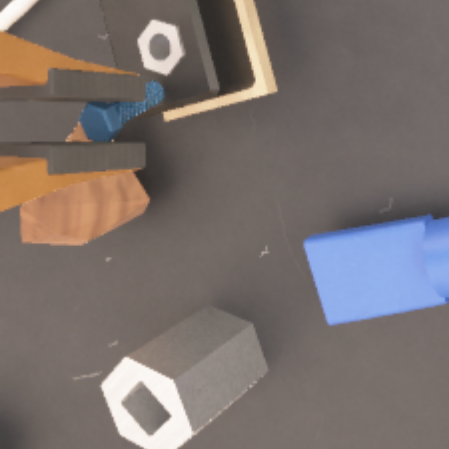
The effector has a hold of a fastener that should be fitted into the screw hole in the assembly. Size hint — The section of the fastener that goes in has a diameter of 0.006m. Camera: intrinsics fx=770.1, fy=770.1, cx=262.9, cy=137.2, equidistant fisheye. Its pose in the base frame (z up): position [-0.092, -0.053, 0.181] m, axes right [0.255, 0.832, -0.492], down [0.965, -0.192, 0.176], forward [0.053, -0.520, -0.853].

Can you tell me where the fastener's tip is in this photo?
(155, 91)
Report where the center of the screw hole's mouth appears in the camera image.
(159, 47)
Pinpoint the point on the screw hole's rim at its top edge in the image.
(157, 33)
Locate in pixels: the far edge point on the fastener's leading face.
(147, 92)
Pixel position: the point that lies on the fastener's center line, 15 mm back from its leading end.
(118, 111)
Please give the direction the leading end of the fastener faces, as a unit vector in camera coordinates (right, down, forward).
[0.48, -0.37, 0.79]
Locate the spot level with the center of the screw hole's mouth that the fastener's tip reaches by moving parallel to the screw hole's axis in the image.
(157, 91)
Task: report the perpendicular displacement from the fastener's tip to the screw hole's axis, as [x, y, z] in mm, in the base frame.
[-10.5, 4.3, 0.0]
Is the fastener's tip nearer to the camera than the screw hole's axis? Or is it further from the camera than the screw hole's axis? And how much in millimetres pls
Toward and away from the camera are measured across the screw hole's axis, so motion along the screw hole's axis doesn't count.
further, 3.1 mm
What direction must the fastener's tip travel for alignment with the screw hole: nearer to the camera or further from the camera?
nearer
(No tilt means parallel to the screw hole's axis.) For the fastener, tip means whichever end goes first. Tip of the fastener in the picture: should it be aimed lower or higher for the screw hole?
lower
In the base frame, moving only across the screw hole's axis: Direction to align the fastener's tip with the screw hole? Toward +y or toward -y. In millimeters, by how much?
+y, 4.3 mm
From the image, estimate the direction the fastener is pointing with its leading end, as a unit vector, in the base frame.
[-0.19, 0.06, -0.98]
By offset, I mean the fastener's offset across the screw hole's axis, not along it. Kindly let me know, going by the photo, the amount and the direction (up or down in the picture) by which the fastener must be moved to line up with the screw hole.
Up, 10.9 mm
